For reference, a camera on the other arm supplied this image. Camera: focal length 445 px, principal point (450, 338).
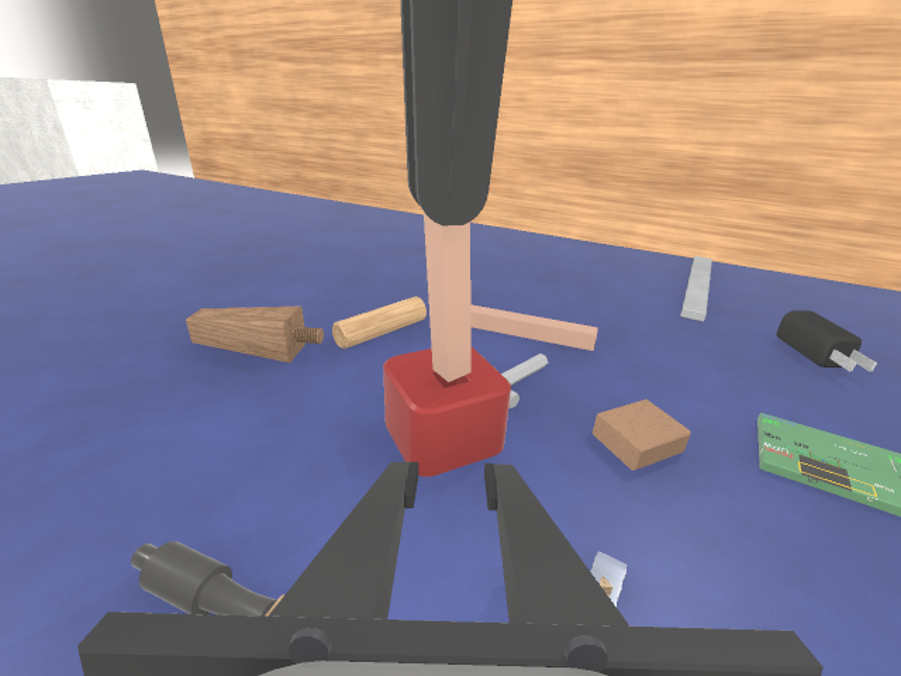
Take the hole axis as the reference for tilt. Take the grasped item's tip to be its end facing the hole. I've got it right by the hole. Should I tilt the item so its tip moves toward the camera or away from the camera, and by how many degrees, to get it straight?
Tip toward the camera, 2°
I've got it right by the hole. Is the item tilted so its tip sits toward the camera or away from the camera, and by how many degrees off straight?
Tip away from the camera, 2°
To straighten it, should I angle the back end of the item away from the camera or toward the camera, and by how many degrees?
Away from the camera, 2 degrees
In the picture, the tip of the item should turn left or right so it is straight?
left
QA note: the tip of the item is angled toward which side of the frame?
Right
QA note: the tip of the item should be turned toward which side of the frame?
Left
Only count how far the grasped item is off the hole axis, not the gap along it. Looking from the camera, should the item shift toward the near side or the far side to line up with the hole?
Far side
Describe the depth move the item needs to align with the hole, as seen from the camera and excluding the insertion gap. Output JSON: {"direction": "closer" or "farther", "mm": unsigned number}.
{"direction": "farther", "mm": 3.0}
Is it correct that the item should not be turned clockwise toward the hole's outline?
No
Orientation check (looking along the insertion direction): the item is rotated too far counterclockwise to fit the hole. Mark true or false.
True
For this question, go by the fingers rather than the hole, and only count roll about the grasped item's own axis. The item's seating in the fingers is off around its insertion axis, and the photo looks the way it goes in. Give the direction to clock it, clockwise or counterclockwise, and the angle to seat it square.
clockwise, 22°
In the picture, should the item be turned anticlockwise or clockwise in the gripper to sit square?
clockwise
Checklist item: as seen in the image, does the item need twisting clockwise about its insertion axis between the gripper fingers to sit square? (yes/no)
Yes
